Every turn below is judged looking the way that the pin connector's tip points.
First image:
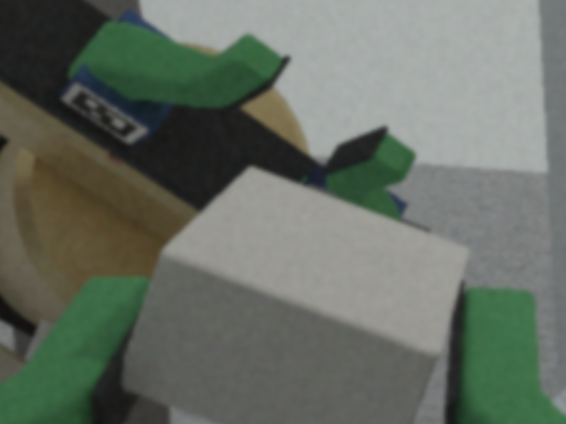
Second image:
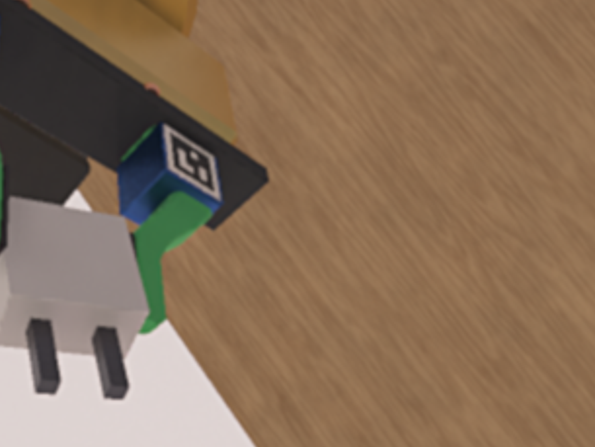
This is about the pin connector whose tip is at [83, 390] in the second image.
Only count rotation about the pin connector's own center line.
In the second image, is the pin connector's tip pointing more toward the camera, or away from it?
toward
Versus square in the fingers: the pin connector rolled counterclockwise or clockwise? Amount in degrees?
clockwise, 18 deg
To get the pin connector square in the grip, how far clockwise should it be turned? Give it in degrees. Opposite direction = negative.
-18
